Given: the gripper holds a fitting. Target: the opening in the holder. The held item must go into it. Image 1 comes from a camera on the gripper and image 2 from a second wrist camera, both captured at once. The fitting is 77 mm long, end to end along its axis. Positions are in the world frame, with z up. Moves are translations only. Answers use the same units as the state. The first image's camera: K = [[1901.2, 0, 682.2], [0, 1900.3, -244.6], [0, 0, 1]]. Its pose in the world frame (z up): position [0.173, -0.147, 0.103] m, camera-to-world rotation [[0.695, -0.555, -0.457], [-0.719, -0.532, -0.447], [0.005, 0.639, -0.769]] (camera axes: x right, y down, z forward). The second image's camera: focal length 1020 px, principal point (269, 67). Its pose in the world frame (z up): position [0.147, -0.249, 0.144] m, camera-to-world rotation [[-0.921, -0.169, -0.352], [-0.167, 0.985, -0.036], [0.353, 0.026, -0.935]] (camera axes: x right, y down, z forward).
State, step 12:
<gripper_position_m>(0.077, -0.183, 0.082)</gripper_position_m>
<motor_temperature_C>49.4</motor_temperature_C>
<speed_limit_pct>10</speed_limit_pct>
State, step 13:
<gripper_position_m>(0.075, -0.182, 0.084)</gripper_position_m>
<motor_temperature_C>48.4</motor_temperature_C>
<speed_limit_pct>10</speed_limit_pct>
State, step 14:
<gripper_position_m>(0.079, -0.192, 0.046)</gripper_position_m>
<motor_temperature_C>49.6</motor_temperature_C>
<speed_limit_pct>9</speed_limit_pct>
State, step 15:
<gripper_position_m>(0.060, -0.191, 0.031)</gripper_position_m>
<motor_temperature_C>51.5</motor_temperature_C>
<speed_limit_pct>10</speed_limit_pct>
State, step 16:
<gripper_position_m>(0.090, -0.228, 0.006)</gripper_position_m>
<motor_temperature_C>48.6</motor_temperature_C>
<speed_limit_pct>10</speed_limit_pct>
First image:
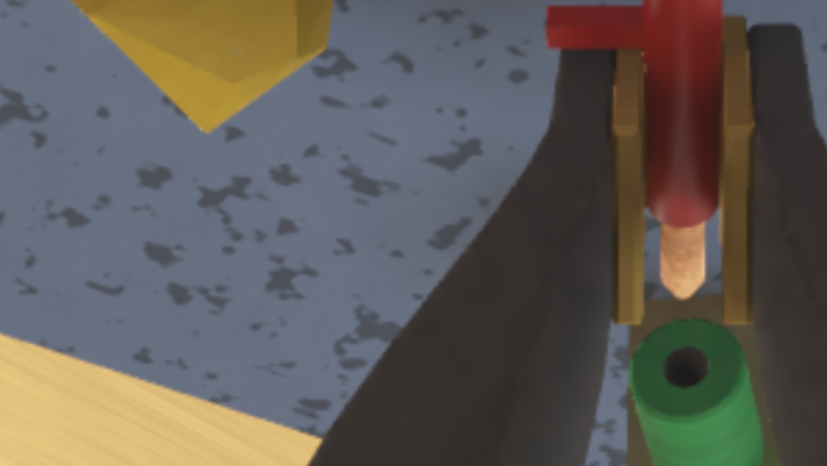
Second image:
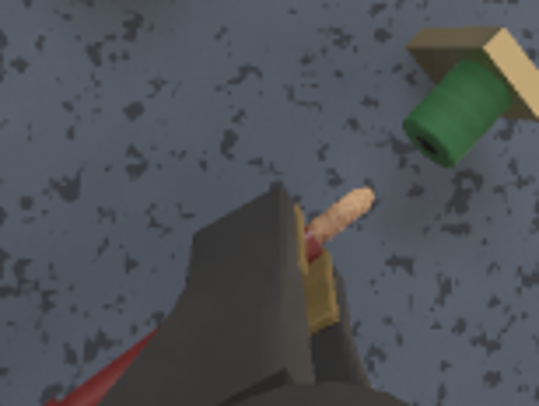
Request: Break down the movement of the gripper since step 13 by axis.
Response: (0.015, -0.046, -0.078)

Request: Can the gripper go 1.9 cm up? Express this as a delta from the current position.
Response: (0.000, 0.000, 0.019)
